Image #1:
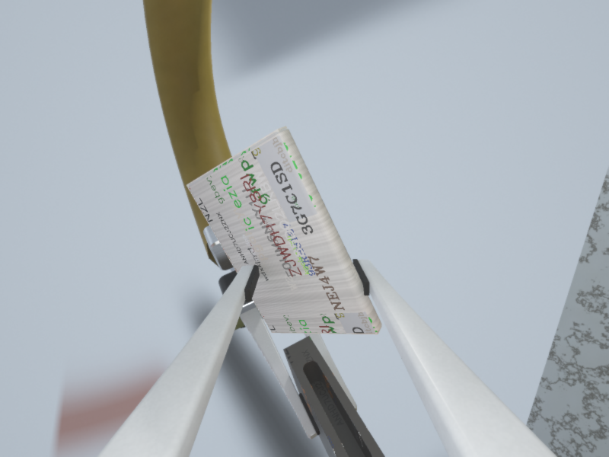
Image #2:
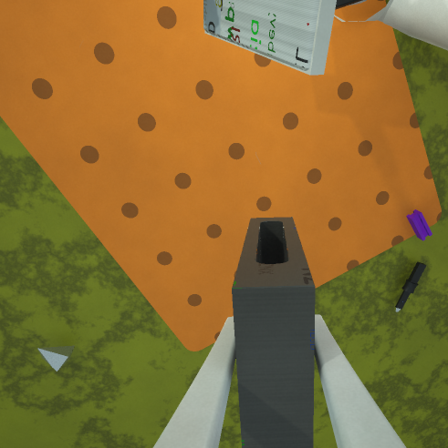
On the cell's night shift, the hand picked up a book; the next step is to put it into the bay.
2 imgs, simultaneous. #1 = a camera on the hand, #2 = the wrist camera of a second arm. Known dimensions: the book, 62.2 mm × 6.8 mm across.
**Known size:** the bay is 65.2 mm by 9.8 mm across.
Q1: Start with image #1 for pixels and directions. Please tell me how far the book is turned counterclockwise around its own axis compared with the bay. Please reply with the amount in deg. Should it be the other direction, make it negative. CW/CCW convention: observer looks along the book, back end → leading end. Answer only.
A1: 35
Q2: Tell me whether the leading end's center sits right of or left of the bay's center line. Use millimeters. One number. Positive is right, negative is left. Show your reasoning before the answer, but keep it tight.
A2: Leading end at (320, 329), bay at (332, 406)
Gap along the axis ≈ 61.0 mm
Pushed straight in, it lands at (339, 404)
Its miss has a component of 7.1 px right
Scale that way ≈ 1.82 px/mm
Offset = 7.1 / 1.82 = 3.9 mm
So: 3.9
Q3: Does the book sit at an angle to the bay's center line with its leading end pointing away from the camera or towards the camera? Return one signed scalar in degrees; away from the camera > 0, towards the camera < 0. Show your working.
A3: If it were straight, the book would be seen about 41° from end-on
It's seen about 60° from end-on
Its back end leans 60 - 41 = 19° away from the camera, so its leading end points towards the camera
So: -19
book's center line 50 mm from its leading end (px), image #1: (269, 233)
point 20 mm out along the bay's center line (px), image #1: (327, 385)
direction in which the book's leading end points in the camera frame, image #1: [0.44, 0.87, 0.22]
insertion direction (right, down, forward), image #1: [0.20, 0.84, 0.51]
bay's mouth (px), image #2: (271, 237)
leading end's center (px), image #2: (254, 50)
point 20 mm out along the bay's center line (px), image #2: (270, 181)
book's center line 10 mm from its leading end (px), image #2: (257, 12)
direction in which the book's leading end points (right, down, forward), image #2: [-0.10, 0.77, 0.63]
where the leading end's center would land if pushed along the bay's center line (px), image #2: (261, 237)
